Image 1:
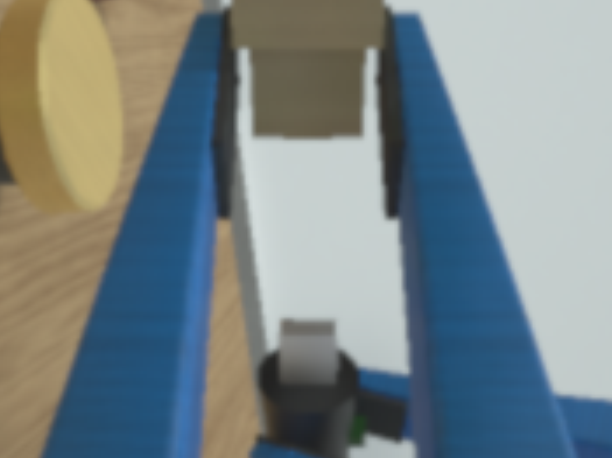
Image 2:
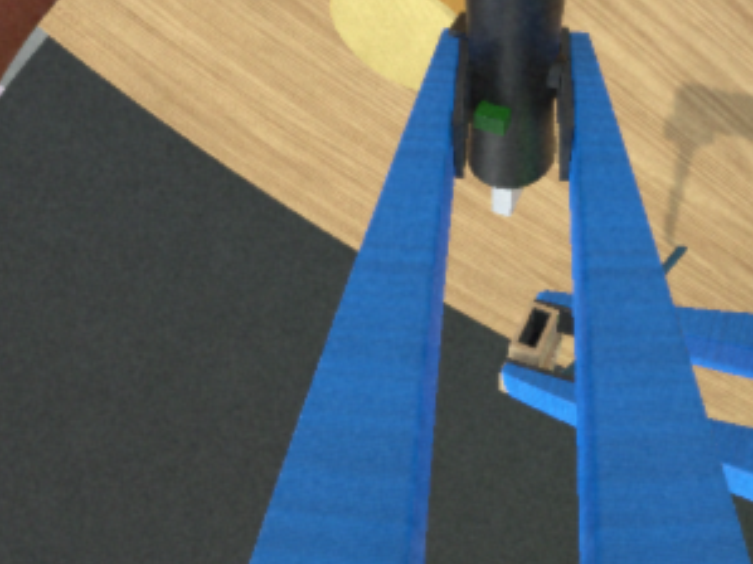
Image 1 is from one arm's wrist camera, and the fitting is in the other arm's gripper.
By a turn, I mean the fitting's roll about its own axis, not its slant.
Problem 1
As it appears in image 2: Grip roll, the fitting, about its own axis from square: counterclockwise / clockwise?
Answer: clockwise
